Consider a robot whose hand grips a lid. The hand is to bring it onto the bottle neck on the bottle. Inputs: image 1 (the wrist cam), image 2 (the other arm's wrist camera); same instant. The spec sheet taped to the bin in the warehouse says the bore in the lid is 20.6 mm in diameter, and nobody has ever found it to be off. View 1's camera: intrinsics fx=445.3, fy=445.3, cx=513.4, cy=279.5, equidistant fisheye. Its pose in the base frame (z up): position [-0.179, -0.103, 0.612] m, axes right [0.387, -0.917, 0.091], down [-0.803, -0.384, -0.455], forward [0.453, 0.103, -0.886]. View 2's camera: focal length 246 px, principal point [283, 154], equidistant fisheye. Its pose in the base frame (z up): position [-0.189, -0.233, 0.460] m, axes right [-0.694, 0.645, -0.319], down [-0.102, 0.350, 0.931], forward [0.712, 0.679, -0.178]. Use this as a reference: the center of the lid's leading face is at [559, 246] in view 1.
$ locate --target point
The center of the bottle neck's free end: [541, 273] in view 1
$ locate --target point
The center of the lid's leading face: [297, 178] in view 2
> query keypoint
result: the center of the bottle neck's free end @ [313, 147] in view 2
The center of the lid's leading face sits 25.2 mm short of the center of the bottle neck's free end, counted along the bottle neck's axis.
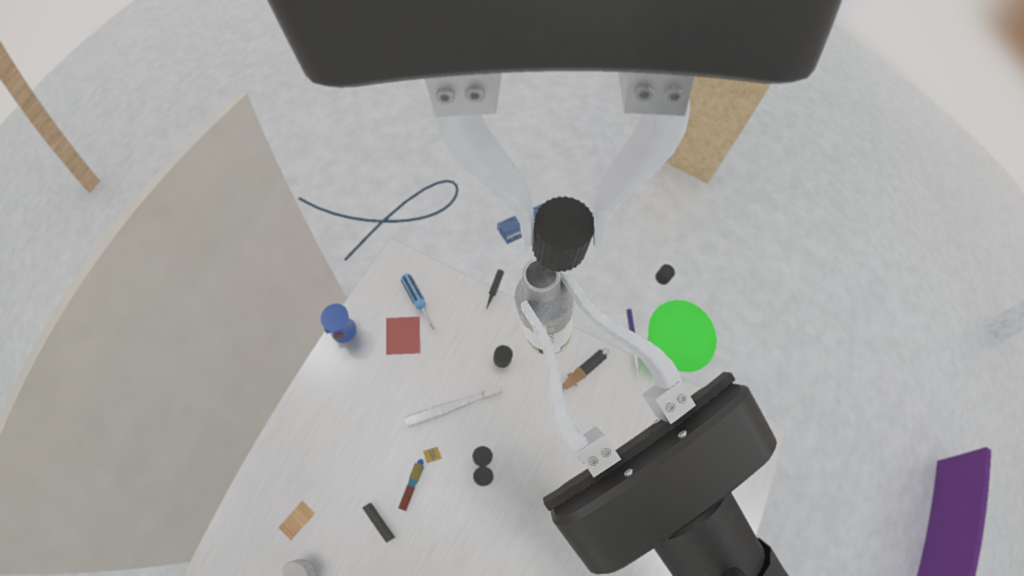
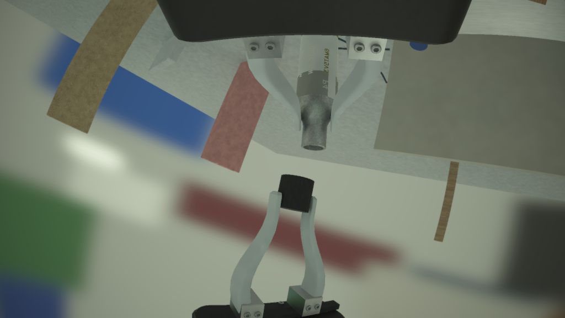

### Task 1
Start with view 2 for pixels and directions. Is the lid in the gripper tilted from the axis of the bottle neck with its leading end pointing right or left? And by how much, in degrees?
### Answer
6 degrees right
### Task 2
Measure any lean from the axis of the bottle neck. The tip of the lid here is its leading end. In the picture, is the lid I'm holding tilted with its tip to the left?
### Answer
No
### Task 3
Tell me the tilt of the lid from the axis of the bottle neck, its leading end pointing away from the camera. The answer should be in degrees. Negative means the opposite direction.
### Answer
4
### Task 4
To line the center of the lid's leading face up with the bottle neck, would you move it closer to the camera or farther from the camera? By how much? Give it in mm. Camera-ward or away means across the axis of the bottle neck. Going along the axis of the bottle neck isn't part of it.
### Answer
2.1 mm farther
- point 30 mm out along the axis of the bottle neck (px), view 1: [537, 248]
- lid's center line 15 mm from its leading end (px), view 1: [562, 231]
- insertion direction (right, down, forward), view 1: [0.11, 0.36, 0.93]
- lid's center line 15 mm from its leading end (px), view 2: [293, 198]
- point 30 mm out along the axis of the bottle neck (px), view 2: [310, 186]
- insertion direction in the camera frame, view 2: [0.10, -0.97, 0.20]
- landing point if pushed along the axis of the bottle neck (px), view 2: [300, 146]
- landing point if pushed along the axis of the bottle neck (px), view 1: [559, 267]
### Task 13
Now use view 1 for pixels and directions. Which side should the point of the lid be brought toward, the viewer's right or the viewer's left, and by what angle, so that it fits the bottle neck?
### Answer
The viewer's right, 7°
